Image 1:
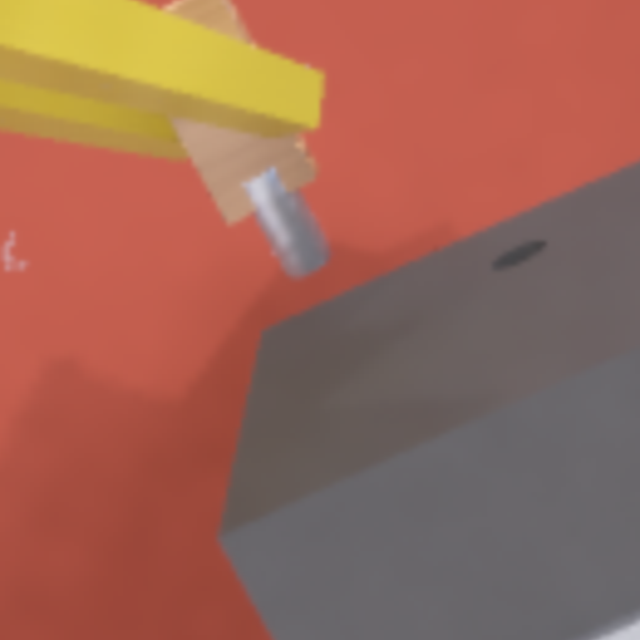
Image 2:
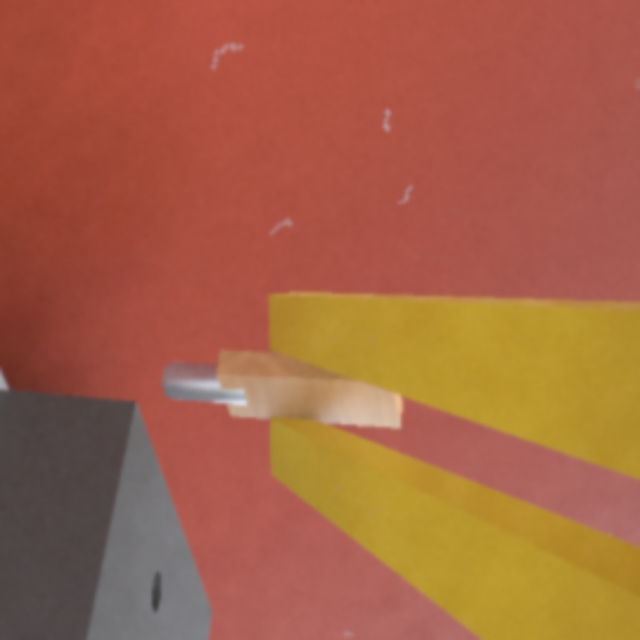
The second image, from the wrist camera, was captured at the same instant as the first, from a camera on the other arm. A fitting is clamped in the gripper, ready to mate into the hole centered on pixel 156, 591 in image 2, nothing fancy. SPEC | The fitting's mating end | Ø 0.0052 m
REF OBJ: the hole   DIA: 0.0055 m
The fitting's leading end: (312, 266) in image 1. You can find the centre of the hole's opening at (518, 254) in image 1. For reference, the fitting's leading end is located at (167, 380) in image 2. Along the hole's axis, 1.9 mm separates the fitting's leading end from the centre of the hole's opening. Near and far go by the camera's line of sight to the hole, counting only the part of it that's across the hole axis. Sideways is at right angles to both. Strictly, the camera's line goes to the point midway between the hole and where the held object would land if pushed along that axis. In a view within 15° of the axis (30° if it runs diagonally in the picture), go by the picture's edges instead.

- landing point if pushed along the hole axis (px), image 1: (319, 283)
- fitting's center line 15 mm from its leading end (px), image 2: (277, 386)
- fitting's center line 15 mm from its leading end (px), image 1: (241, 137)
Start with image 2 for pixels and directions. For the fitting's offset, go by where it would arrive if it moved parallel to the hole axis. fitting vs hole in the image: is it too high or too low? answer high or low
high
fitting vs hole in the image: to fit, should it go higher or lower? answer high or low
low
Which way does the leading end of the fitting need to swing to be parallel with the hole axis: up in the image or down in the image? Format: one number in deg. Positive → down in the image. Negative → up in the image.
-1
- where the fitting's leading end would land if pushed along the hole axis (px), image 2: (154, 379)
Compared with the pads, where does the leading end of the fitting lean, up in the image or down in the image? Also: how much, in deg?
2° down
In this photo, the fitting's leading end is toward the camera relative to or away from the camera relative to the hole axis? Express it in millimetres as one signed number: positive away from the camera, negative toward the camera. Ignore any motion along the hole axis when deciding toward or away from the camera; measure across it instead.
-9
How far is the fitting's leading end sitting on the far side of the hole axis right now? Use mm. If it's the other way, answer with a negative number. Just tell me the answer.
-9
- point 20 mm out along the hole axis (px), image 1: (431, 56)
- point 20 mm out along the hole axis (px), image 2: (305, 616)
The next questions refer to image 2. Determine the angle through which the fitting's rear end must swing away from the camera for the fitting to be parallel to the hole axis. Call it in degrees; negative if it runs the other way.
3
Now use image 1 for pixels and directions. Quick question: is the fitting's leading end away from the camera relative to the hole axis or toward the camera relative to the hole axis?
away
